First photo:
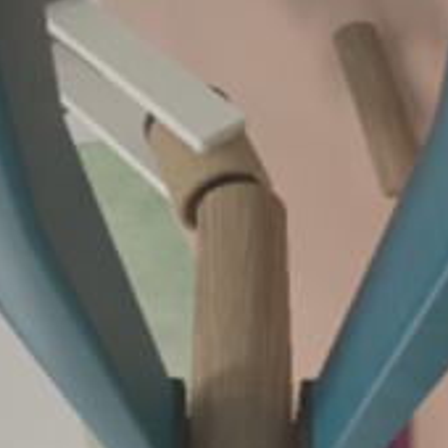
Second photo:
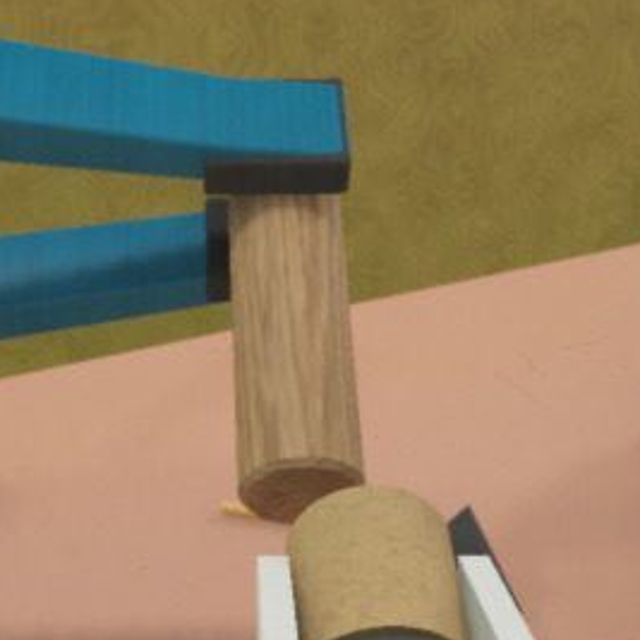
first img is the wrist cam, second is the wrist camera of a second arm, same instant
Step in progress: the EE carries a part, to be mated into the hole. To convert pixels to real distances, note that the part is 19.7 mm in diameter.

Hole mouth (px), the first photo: (226, 202)
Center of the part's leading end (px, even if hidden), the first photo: (242, 210)
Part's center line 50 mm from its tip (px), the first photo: (241, 404)
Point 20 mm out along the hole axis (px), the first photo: (254, 264)
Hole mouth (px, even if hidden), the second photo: (366, 545)
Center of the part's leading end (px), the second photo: (302, 497)
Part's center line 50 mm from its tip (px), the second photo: (286, 249)
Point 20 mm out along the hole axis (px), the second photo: (355, 459)
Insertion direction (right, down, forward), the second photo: [0.00, 0.67, -0.74]
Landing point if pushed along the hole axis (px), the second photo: (305, 546)
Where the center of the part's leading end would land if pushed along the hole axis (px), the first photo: (226, 176)

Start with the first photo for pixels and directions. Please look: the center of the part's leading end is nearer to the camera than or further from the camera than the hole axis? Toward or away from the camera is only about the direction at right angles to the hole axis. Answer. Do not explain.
Nearer

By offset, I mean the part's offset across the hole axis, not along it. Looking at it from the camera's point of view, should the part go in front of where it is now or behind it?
behind

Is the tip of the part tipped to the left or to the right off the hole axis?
Right

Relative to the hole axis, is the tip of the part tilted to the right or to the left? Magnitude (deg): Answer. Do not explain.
Right, 18°

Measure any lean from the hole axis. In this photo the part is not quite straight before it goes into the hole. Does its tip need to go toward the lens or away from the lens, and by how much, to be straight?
Toward the lens, 7°

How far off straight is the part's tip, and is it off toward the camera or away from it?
7°, away from the camera
